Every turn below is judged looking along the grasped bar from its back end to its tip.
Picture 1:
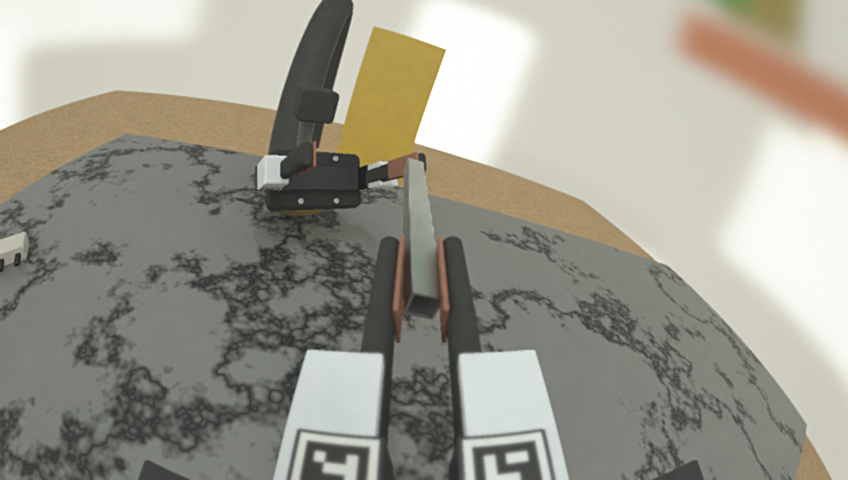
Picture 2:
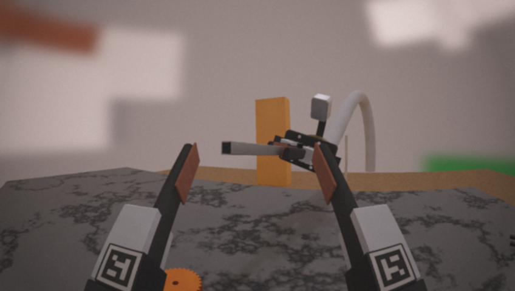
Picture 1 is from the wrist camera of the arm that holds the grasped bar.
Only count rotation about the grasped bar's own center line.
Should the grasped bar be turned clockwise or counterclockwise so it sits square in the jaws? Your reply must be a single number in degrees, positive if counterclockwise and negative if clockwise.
19
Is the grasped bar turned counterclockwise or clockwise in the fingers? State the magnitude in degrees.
clockwise, 19 degrees
